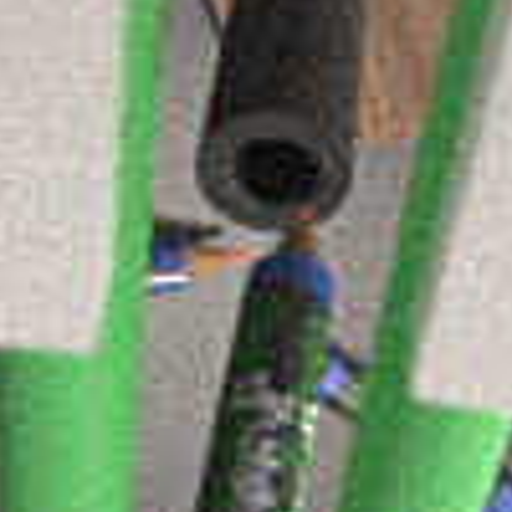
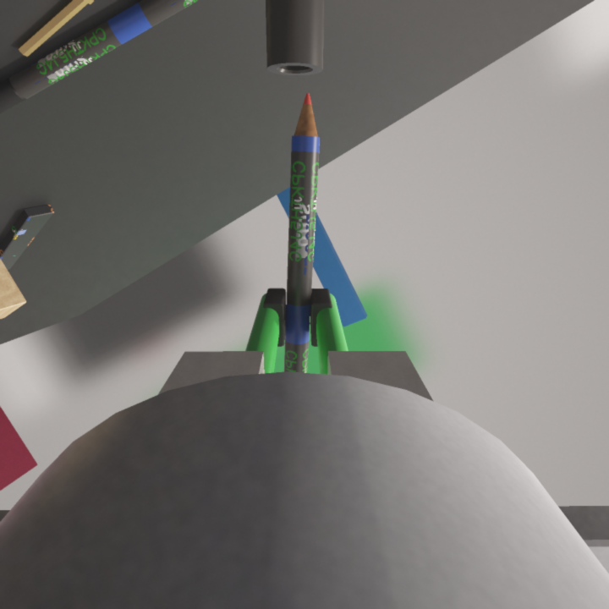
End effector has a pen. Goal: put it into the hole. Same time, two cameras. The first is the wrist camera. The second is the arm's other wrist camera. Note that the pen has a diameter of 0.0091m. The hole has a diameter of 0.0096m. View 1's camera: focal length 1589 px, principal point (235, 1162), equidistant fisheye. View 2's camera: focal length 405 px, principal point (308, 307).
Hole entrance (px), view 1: (273, 174)
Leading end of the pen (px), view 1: (305, 212)
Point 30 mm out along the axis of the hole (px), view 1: (245, 355)
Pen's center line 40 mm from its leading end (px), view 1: (252, 477)
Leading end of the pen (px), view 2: (307, 93)
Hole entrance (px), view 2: (295, 69)
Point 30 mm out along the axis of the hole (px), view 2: (295, 173)
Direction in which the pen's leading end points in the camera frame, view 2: [0.05, -0.94, -0.33]
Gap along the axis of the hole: 6.6 mm
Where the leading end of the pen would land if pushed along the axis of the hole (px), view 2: (307, 69)
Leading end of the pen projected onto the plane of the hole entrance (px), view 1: (310, 177)

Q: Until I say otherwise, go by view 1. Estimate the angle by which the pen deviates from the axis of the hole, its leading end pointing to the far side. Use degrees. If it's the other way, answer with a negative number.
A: 0
